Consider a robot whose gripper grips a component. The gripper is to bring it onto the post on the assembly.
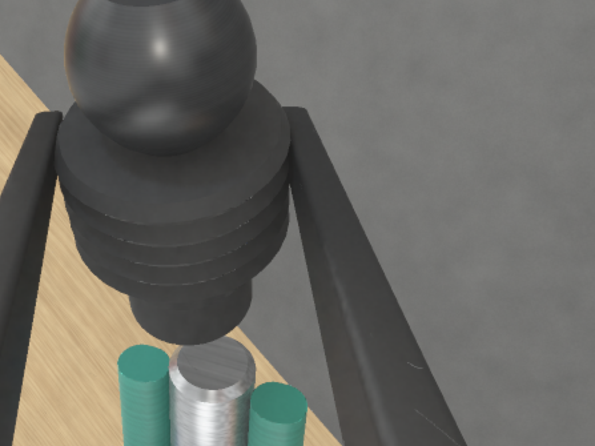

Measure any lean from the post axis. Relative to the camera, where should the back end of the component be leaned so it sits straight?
Away from the camera
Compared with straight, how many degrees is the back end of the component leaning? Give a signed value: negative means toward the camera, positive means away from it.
-10°
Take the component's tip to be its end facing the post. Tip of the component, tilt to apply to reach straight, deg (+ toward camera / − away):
10°
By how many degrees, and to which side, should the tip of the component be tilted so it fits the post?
4° to the left
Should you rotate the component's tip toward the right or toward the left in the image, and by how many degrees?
Toward the left, 4°
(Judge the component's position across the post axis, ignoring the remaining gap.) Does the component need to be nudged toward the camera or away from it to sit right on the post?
Away from it
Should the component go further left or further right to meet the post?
right
